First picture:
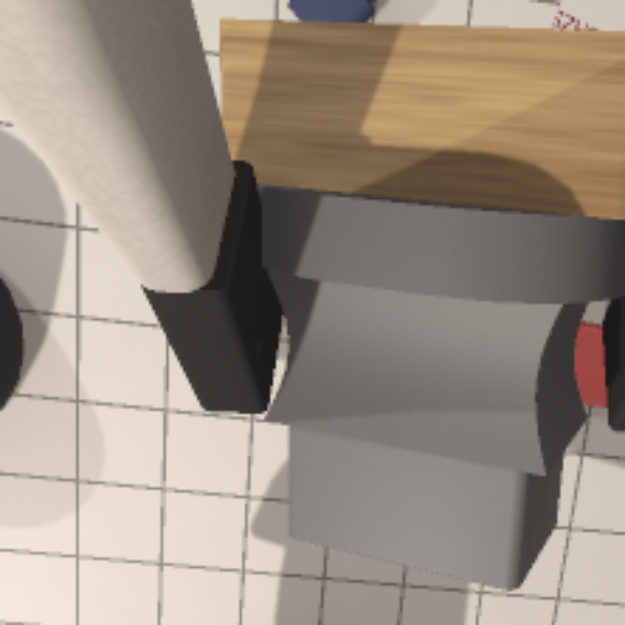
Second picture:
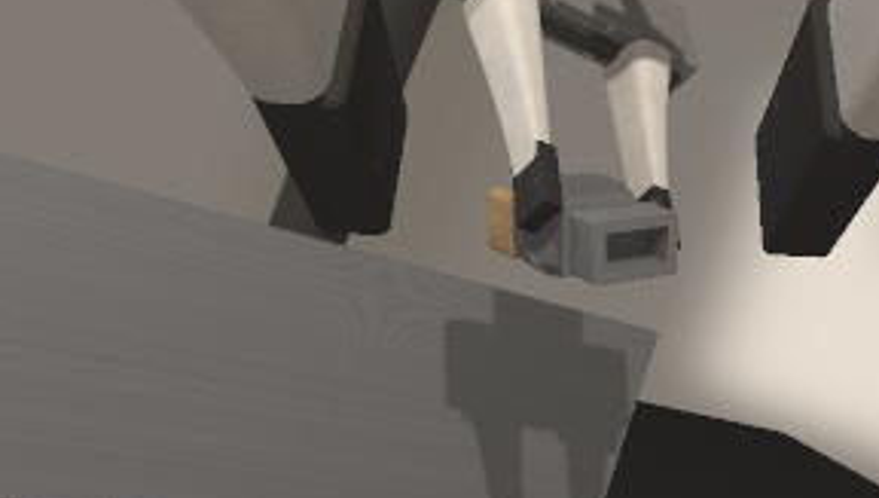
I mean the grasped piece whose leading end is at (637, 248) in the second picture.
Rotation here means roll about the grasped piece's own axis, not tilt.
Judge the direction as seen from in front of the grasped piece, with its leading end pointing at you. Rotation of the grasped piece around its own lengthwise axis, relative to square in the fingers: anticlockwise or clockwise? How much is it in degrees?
Anticlockwise, 22°
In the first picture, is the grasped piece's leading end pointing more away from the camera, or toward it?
Away
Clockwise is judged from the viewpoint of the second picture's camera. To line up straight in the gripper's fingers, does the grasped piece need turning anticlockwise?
No
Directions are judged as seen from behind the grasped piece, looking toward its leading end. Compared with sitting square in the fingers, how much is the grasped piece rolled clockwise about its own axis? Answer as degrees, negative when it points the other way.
+22
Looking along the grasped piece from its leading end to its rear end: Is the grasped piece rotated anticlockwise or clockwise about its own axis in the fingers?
Anticlockwise
